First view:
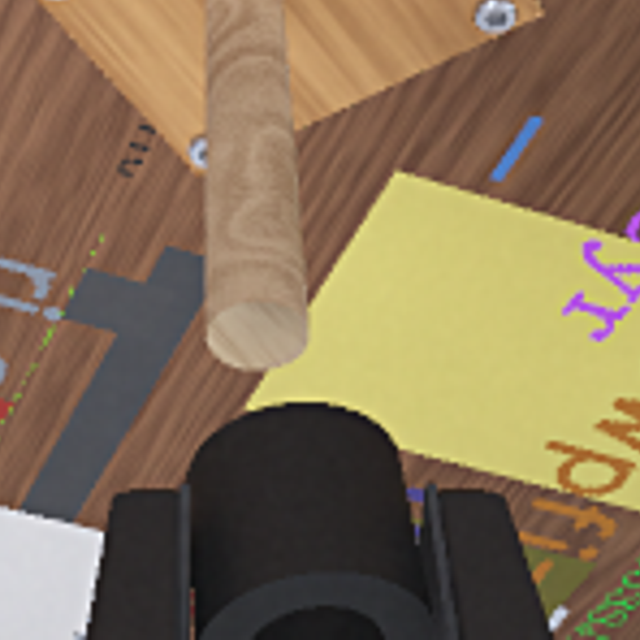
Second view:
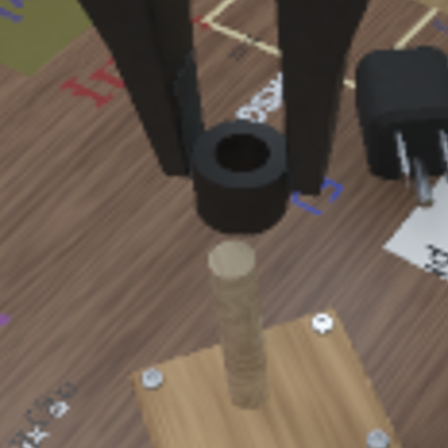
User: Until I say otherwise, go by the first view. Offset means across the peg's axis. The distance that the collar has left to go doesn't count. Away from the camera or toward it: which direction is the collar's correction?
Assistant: Away from the camera.
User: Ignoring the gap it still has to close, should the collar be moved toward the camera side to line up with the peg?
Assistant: No
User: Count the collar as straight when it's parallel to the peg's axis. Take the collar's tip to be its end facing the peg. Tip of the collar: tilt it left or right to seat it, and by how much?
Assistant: Right by 4°
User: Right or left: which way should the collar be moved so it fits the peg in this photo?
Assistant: left
